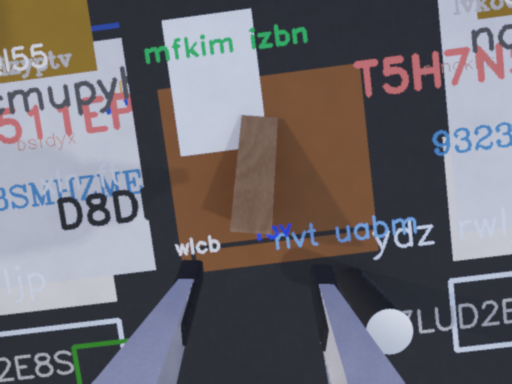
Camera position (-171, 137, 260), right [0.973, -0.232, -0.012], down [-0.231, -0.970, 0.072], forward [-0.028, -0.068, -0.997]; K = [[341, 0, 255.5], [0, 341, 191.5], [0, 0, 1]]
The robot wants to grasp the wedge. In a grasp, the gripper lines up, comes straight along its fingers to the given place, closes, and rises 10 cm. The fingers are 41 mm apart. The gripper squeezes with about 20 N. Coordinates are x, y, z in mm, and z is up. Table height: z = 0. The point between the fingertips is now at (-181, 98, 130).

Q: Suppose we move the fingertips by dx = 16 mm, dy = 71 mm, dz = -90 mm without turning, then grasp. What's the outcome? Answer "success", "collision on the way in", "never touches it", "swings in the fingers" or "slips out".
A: never touches it

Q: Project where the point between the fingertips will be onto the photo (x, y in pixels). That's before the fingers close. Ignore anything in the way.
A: (256, 115)

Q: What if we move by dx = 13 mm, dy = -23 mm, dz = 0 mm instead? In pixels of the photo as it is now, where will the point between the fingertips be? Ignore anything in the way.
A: (303, 319)

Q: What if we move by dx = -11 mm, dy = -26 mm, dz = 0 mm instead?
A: (245, 340)

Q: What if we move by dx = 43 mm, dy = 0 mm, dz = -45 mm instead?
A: (338, 226)

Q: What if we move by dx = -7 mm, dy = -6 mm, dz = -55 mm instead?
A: (248, 254)

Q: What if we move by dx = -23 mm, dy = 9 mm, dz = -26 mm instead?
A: (205, 246)

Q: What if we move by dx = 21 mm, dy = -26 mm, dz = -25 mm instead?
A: (314, 298)

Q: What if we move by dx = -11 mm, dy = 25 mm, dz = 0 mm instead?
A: (212, 215)

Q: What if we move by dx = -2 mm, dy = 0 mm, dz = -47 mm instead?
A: (254, 244)
